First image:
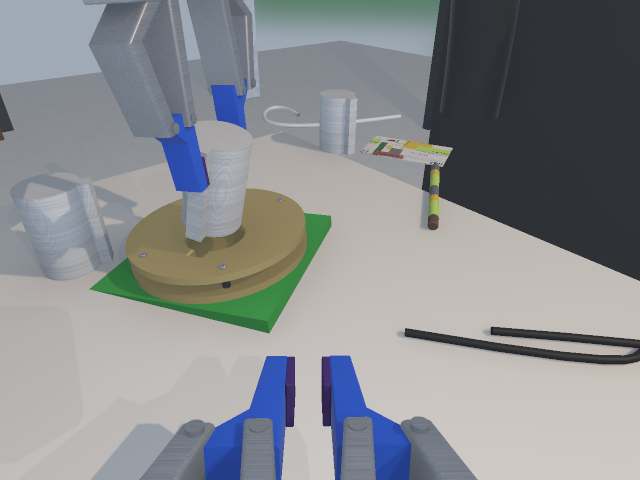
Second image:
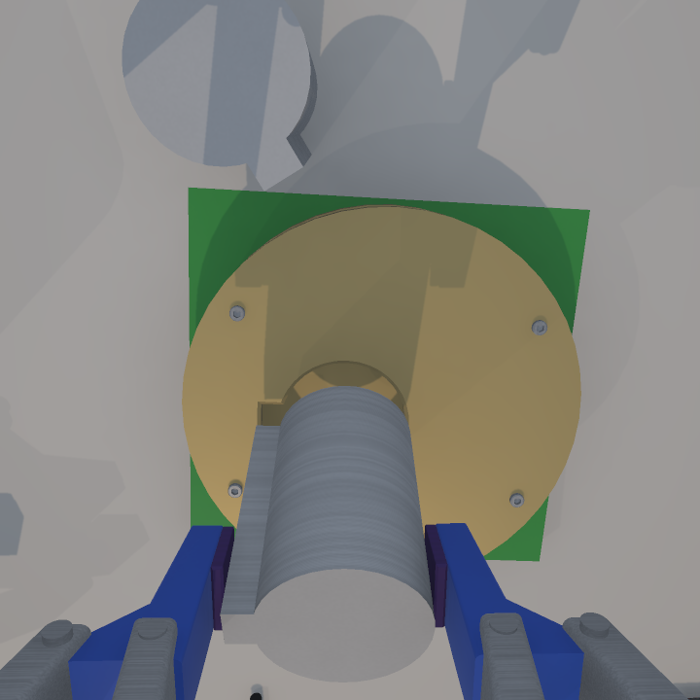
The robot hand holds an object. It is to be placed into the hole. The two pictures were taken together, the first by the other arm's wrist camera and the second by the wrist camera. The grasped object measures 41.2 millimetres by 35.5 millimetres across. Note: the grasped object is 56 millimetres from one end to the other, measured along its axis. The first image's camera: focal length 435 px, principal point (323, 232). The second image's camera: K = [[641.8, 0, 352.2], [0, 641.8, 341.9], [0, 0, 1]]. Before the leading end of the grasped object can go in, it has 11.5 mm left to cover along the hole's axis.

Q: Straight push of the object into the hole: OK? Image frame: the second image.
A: Not yet. Swing the object's back end 2° to the right and 17° toward the viewer, pivoting on its leading end. Turn it 3° clockwise, as seen from its back end. Then guide it straight in.
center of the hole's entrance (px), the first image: (215, 235)
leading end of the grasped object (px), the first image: (212, 219)
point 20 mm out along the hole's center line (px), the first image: (209, 206)
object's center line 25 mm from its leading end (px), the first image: (215, 184)
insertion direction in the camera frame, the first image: [0.06, 0.86, 0.51]
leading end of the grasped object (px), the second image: (344, 439)
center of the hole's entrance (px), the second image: (343, 423)
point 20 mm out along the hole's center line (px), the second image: (344, 453)
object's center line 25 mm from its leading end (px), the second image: (344, 508)
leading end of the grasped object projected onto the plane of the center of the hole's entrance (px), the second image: (343, 423)
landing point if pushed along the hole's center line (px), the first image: (215, 235)
